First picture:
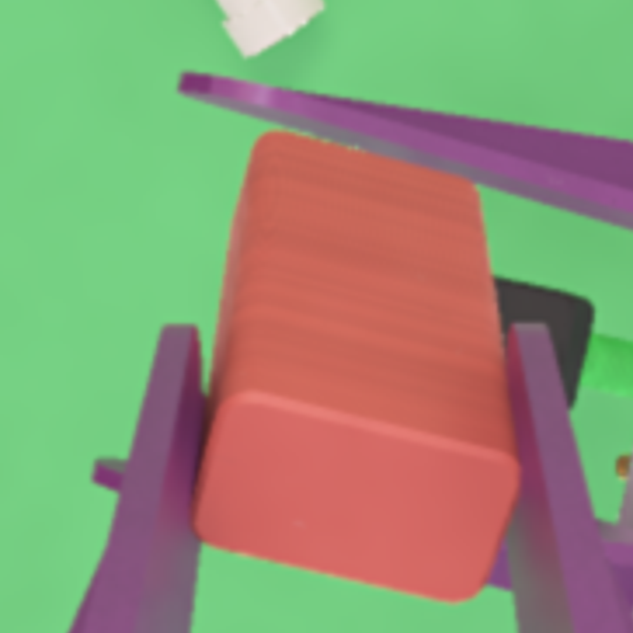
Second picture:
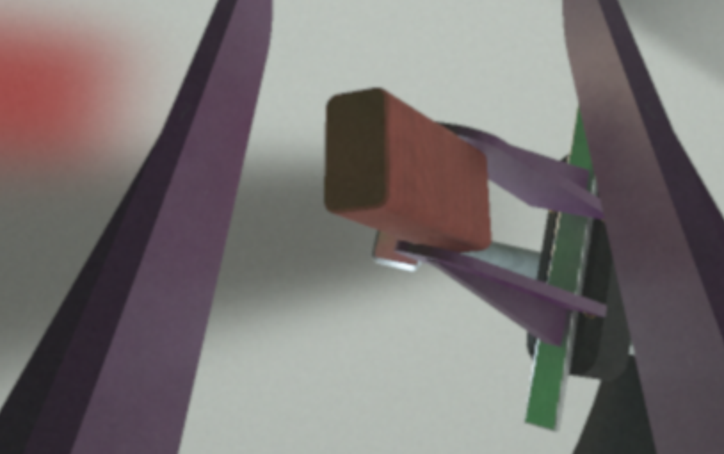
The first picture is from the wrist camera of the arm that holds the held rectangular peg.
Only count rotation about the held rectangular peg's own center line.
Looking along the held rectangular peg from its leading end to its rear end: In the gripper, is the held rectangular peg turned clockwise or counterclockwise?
Counterclockwise

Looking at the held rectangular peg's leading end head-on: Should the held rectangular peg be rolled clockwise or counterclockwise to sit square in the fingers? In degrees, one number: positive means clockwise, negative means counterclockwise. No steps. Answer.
16

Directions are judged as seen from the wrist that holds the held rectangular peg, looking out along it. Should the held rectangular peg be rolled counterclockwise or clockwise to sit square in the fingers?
Counterclockwise
